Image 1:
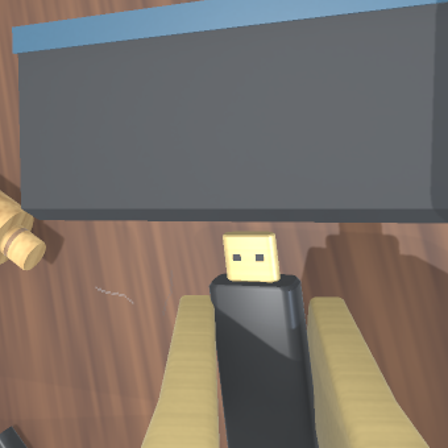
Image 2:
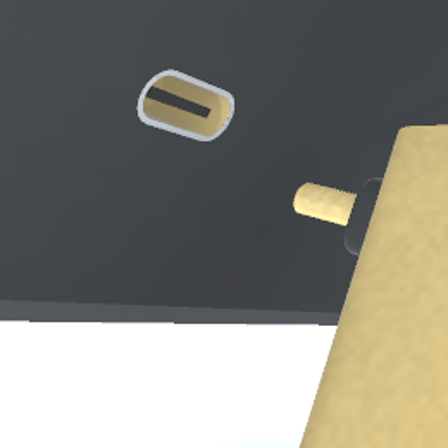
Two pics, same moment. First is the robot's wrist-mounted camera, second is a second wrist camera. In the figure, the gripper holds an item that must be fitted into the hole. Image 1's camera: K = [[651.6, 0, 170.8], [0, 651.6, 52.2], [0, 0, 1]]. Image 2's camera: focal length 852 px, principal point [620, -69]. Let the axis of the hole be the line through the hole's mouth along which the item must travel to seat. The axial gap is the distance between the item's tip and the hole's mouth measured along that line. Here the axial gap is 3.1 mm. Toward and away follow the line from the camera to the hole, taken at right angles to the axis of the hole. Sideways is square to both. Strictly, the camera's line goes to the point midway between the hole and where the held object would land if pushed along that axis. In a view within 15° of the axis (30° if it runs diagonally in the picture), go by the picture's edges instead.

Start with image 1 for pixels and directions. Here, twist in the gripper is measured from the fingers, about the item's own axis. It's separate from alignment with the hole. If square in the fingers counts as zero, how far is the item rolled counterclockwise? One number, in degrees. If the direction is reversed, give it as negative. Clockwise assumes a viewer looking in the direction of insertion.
23
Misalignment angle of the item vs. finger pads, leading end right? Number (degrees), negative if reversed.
-7
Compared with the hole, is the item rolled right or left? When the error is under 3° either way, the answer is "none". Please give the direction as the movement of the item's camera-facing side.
none
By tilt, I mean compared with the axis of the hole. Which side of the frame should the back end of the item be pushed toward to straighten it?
Left
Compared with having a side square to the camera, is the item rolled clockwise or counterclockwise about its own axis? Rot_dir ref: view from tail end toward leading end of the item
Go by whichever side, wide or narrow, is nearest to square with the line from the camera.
counterclockwise
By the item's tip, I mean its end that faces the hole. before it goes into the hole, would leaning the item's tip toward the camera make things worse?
yes
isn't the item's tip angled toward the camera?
yes
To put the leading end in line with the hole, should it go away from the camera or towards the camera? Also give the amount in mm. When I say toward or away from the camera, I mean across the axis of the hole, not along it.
towards, 0.5 mm
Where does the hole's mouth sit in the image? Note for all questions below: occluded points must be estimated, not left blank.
[364, 209]
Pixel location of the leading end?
[248, 233]
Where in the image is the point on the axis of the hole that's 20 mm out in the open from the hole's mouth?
[376, 351]
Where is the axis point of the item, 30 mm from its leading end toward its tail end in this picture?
[271, 433]
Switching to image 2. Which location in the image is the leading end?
[319, 200]
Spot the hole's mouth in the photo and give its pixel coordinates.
[189, 106]
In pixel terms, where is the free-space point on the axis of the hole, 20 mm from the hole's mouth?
[420, 198]
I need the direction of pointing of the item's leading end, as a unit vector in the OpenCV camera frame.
[-0.95, -0.13, 0.30]
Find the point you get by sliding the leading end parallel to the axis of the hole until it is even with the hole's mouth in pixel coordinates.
[291, 189]
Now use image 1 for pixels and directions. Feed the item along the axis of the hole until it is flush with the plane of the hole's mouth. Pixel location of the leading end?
[246, 212]
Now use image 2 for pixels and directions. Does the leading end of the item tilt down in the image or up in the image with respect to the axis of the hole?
down
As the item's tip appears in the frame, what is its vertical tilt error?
Tip tilted down
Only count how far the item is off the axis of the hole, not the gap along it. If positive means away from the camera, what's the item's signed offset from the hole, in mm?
+17.1 mm
